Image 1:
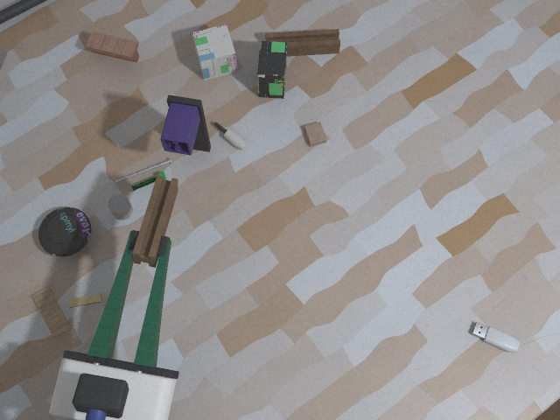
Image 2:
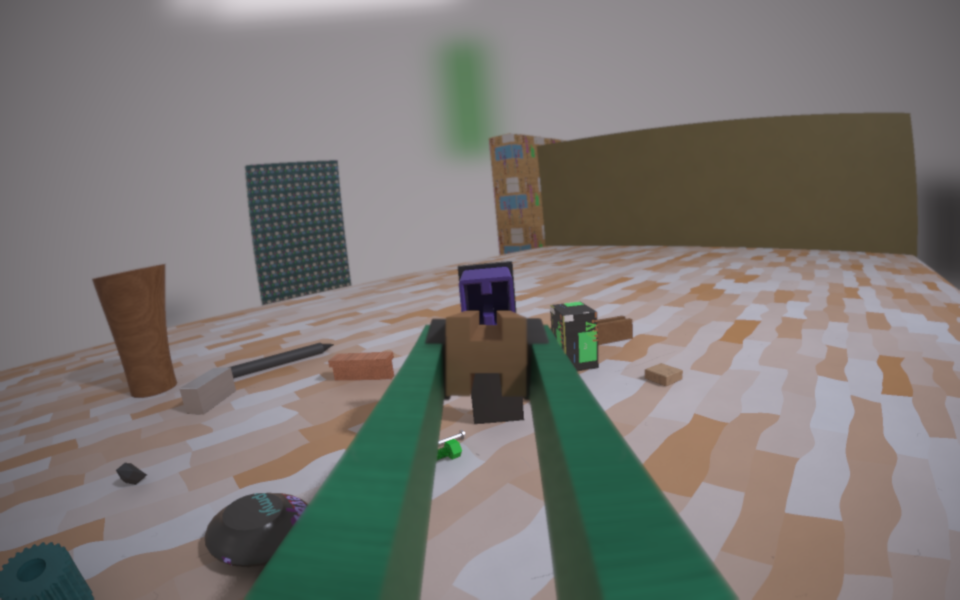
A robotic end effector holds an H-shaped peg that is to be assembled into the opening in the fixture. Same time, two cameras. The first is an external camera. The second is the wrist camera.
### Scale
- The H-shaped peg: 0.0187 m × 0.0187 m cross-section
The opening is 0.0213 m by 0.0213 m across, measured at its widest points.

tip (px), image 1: x=167, y=182
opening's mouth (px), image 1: x=176, y=147
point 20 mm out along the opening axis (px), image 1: x=171, y=166
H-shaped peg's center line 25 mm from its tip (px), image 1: x=160, y=205
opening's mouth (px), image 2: x=487, y=304
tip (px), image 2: x=487, y=333
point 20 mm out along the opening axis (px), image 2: x=487, y=314
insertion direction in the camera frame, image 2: [0.01, -0.19, 0.98]
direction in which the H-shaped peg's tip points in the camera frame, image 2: [0.02, 0.01, 1.00]
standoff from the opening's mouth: 33 mm
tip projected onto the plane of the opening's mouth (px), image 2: x=487, y=315
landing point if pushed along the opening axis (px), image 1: x=176, y=149

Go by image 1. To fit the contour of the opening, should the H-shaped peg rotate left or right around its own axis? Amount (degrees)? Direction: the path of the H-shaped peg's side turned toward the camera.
5.2 deg left

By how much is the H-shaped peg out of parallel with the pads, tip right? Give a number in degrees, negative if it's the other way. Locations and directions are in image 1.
0.8

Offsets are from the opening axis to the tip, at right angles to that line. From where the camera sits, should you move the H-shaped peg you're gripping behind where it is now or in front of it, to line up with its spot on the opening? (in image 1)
In front

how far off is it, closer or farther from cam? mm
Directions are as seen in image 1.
farther, 5 mm

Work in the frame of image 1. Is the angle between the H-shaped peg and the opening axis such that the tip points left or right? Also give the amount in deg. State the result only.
2.2 deg right

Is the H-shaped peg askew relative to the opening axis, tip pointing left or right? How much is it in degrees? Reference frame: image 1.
2.2 deg right

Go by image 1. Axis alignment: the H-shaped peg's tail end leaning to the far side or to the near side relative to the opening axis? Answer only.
near side

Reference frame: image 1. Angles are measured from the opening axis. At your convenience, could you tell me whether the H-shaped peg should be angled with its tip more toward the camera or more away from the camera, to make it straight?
Toward
